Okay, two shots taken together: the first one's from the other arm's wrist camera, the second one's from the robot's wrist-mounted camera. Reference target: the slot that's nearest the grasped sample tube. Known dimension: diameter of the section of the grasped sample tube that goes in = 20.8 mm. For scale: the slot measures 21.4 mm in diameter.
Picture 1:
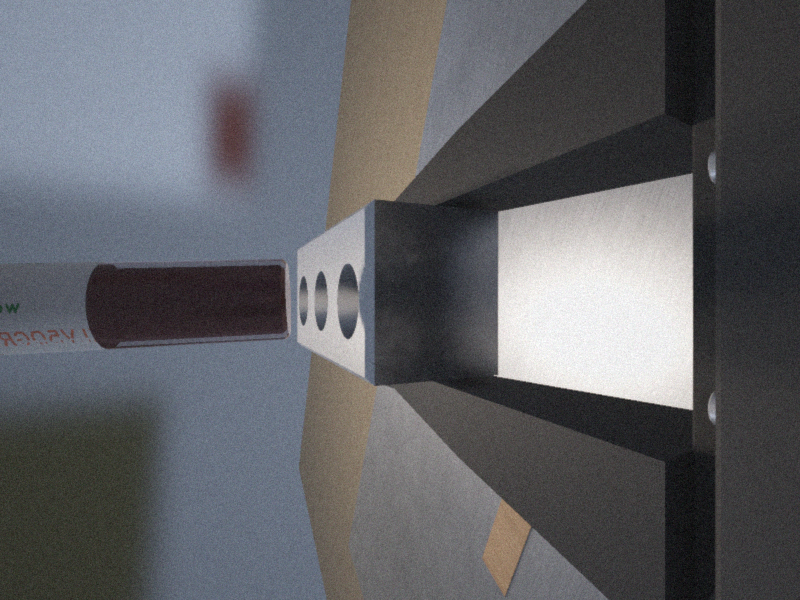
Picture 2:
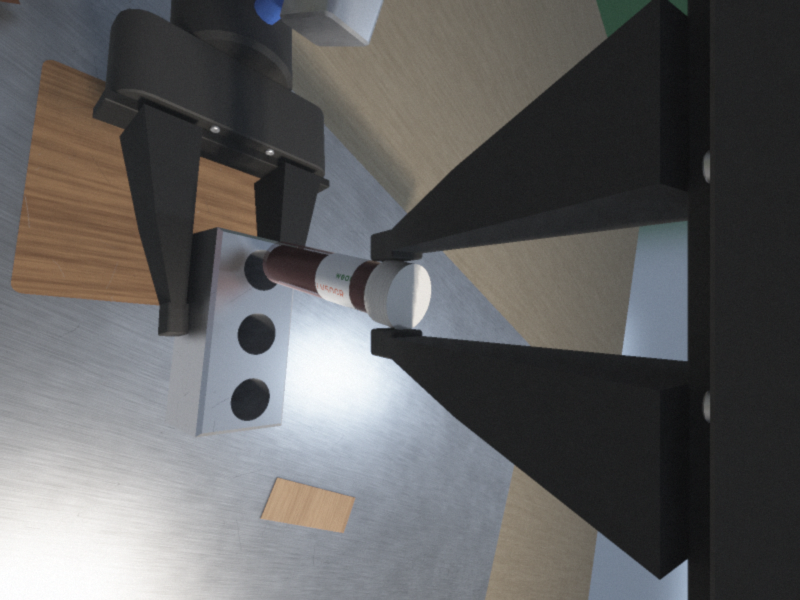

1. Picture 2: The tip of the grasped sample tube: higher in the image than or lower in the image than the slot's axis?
Higher

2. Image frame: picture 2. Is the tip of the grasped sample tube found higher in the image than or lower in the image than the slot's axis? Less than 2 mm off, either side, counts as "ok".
Higher

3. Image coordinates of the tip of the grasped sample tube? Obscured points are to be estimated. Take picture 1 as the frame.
[288, 299]

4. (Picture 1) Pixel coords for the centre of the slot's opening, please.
[347, 301]

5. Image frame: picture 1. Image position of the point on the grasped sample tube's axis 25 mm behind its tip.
[184, 302]

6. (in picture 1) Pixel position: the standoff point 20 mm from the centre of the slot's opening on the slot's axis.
[273, 301]

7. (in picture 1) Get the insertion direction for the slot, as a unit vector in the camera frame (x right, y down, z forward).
[0.92, 0.00, 0.40]

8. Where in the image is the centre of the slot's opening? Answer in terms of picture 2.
[263, 270]

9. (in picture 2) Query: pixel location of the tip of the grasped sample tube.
[280, 262]

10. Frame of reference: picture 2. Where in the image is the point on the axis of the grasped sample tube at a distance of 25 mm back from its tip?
[311, 270]

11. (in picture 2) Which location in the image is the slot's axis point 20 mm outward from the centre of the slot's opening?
[285, 268]

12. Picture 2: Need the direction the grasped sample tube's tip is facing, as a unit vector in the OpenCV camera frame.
[-0.74, -0.21, 0.63]

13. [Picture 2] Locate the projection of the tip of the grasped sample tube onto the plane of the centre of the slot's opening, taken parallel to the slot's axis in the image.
[262, 264]

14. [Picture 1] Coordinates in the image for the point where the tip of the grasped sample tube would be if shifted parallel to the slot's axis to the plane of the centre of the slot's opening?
[350, 299]
